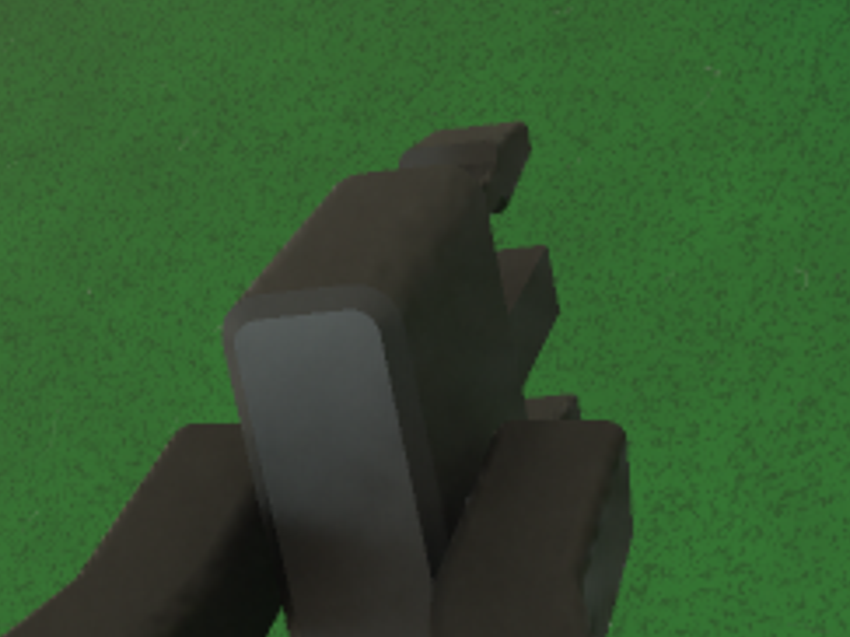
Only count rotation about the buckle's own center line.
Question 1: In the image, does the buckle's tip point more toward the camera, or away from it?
away
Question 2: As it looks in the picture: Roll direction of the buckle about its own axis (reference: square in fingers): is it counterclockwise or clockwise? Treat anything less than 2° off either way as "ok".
counterclockwise
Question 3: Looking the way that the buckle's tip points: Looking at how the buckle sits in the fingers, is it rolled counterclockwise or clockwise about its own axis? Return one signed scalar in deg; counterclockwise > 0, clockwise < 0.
7
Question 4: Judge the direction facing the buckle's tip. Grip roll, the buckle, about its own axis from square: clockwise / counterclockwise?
clockwise
